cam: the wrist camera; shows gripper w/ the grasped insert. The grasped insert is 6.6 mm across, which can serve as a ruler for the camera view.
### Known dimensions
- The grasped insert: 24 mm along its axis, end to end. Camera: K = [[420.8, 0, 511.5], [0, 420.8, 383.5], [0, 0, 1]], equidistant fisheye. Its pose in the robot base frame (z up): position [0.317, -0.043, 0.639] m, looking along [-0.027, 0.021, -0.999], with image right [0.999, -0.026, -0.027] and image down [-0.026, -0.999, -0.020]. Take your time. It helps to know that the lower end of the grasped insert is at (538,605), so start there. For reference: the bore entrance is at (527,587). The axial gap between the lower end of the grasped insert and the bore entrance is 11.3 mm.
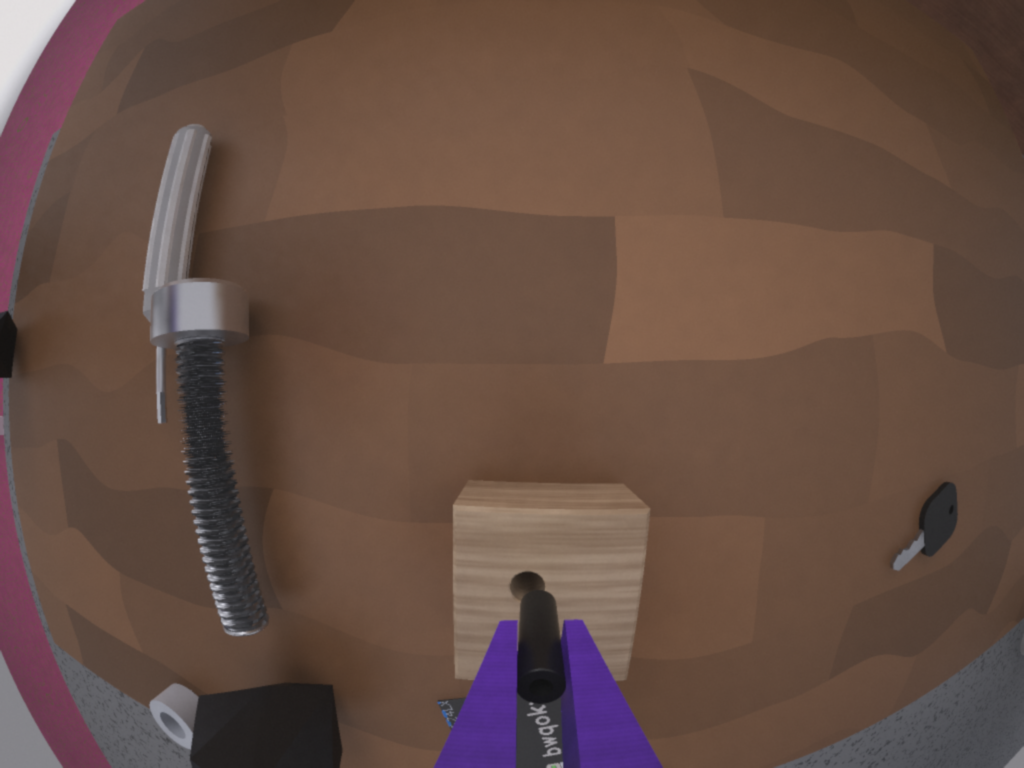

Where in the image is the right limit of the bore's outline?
(545,586)
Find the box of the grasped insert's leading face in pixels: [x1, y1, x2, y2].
[520, 589, 556, 620]
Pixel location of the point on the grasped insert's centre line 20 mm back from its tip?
(540,669)
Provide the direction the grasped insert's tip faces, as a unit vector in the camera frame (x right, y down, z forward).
[0.04, 0.02, 1.00]
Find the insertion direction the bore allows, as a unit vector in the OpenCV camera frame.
[0.03, 0.02, 1.00]
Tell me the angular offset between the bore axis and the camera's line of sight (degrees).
27°
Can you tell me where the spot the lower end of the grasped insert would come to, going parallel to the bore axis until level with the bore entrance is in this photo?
(536,579)
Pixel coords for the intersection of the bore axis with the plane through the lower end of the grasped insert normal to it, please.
(528,613)
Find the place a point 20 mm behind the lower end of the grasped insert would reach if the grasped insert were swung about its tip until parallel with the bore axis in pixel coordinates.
(542,669)
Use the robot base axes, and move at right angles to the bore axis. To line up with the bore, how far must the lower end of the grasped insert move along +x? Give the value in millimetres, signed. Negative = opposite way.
-1.9
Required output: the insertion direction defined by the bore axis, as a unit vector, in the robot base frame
[0.00, 0.00, -1.00]
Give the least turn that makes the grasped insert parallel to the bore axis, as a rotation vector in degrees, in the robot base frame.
[0, 1, 0]
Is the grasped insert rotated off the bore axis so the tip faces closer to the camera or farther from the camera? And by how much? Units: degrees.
0°
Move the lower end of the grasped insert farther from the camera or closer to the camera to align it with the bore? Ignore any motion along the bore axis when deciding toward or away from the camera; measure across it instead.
Farther
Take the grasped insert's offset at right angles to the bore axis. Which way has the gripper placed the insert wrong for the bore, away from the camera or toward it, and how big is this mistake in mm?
Toward the camera, 1.8 mm.
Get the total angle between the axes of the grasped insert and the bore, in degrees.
1°
